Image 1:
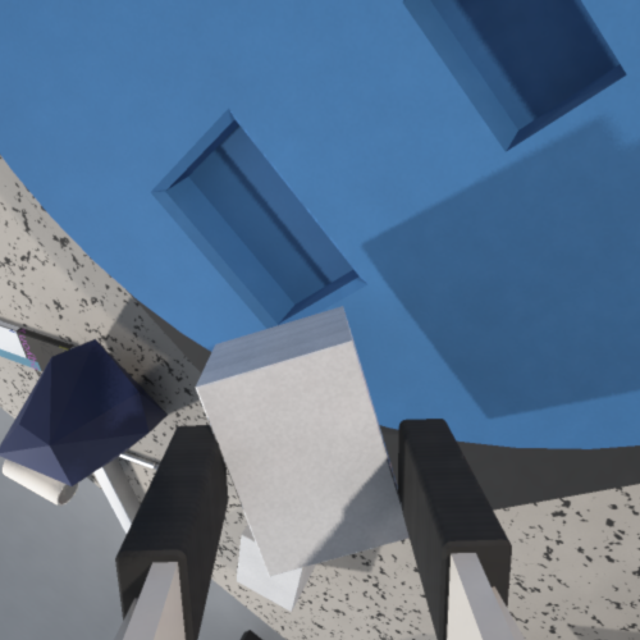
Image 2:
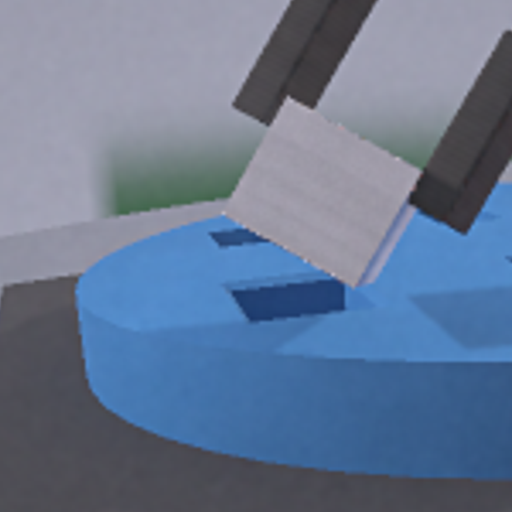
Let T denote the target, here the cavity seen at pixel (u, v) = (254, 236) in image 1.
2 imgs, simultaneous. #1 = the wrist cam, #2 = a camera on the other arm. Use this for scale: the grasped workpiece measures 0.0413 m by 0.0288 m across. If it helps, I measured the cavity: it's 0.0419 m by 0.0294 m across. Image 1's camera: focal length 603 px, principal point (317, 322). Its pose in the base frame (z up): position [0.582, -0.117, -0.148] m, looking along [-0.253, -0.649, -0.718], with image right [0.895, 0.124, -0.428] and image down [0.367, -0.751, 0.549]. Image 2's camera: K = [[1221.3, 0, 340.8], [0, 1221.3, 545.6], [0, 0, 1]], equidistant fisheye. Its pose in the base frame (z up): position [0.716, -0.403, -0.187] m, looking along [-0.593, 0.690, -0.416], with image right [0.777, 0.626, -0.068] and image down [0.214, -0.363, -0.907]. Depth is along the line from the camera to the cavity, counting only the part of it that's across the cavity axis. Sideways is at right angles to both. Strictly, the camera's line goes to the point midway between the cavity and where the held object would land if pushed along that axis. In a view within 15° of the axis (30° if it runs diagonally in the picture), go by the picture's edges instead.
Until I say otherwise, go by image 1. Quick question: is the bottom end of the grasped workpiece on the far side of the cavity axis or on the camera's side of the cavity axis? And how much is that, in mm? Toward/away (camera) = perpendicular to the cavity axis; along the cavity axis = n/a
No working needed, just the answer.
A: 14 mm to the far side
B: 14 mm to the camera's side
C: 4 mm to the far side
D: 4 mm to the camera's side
A

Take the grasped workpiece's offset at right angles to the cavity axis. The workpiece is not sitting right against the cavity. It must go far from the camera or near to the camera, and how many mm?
Near to the camera, by 14 mm.

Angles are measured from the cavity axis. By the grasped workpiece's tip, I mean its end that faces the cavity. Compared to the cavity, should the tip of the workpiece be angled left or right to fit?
Right.

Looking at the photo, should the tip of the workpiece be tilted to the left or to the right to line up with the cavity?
To the right.

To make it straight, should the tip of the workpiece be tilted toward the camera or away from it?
The tip should be tilted 33° toward the camera.

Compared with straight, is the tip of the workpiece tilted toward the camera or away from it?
The tip is tilted 33° away from the camera.

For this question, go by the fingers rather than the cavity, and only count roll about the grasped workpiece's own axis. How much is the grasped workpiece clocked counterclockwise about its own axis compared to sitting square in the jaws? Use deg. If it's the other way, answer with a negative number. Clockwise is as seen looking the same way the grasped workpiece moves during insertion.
+16

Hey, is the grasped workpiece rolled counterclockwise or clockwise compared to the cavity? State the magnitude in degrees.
Clockwise, 22°

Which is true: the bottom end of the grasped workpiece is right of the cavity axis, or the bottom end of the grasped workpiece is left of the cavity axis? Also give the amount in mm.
Right, 34 mm

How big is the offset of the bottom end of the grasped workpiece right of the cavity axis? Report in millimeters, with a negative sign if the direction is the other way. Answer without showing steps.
+34
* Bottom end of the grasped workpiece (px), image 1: (307, 409)
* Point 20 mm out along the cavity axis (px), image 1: (204, 280)
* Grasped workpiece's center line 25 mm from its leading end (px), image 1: (308, 465)
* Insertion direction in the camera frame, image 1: [0.43, -0.55, 0.72]
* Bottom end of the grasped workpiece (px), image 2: (303, 250)
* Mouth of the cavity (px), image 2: (301, 293)
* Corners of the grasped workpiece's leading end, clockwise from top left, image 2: (221, 214), (261, 219), (373, 282), (354, 288)
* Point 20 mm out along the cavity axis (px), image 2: (295, 210)
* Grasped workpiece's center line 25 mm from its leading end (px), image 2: (364, 144)
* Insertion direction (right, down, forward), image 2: [0.07, 0.91, 0.42]
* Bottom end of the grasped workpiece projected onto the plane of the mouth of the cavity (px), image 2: (309, 331)
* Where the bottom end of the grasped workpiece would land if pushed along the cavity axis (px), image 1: (338, 364)

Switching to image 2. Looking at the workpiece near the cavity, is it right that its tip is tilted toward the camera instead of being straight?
Yes
